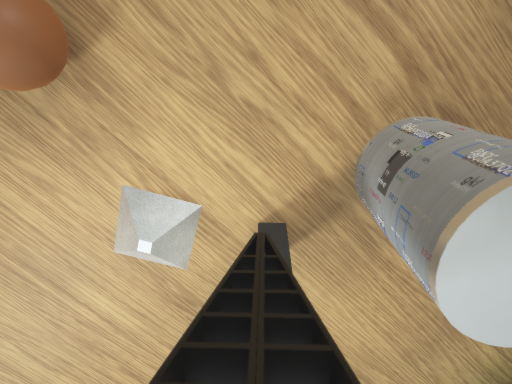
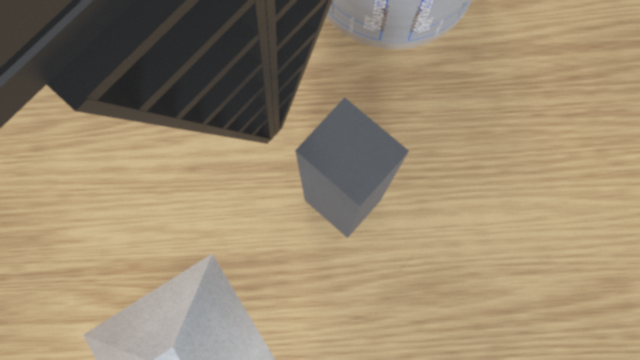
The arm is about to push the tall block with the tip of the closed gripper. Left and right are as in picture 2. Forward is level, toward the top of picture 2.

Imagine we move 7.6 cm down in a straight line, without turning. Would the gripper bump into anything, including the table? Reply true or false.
true
